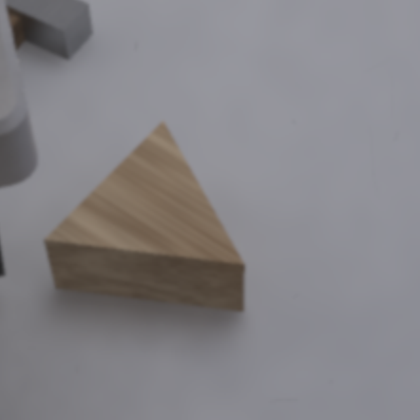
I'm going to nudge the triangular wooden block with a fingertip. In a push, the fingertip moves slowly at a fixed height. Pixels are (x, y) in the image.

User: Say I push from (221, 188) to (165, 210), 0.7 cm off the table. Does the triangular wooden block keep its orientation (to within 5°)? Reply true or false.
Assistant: false

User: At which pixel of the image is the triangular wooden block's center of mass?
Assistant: (153, 231)
